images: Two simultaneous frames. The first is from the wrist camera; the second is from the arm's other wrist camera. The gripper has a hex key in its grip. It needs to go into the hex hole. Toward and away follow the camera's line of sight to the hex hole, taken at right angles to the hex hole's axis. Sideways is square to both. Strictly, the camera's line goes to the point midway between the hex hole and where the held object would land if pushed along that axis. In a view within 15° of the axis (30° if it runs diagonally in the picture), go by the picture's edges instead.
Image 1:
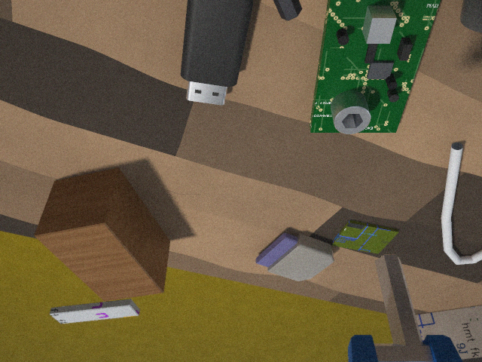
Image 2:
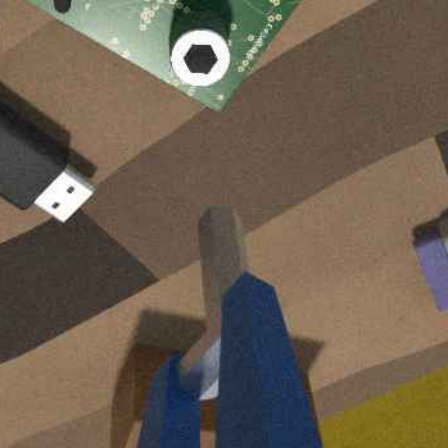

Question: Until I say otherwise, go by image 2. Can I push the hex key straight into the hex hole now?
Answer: Yes. It's lined up and straight, so guide it straight in.
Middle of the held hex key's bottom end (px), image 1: x=387, y=259
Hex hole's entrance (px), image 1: x=352, y=121
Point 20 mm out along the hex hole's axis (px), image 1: x=361, y=155
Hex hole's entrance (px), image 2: x=200, y=59
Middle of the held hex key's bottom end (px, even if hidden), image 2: x=219, y=220
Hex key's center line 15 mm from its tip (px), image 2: x=226, y=274
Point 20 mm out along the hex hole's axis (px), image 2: x=205, y=98
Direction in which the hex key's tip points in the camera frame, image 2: [-0.07, -0.68, 0.73]
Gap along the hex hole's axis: 66 mm
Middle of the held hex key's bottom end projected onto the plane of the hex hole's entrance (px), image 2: x=199, y=58
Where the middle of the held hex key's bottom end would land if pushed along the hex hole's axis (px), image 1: x=352, y=120

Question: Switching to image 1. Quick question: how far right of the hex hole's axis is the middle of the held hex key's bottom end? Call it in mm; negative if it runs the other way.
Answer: 0
